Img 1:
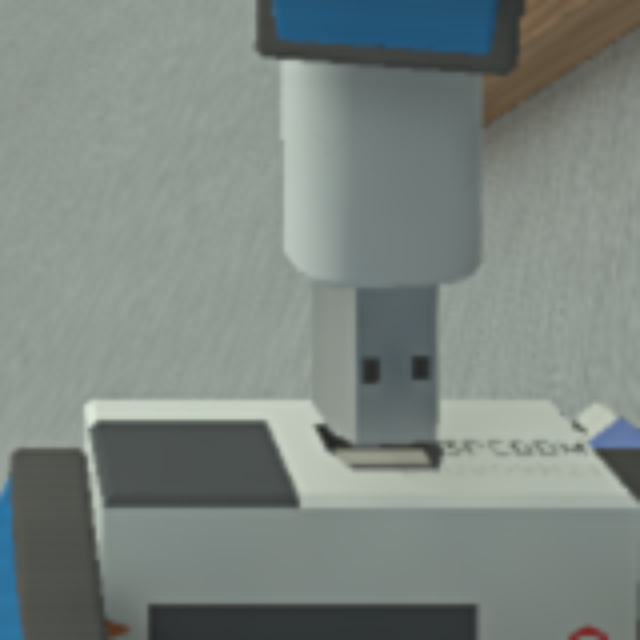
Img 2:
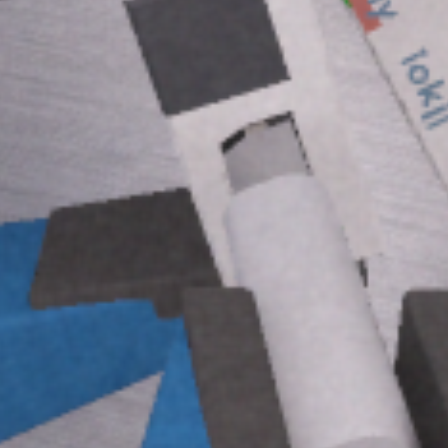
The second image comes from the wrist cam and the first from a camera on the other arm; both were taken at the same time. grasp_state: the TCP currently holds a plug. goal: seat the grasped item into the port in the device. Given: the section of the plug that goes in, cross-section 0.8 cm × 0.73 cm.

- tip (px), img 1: (380, 424)
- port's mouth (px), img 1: (382, 446)
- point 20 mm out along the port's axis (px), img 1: (391, 175)
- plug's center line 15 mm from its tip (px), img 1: (380, 223)
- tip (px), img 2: (267, 164)
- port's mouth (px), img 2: (265, 157)
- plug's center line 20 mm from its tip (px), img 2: (302, 288)
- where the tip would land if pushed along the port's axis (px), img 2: (264, 155)
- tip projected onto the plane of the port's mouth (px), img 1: (380, 446)
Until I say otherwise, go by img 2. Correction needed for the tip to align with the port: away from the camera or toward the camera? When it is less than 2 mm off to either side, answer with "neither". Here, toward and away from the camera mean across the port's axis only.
neither
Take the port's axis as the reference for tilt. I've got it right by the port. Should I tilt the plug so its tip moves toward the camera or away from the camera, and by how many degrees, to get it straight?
Tip toward the camera, 2°
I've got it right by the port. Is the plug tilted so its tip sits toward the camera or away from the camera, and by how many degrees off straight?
Tip away from the camera, 2°
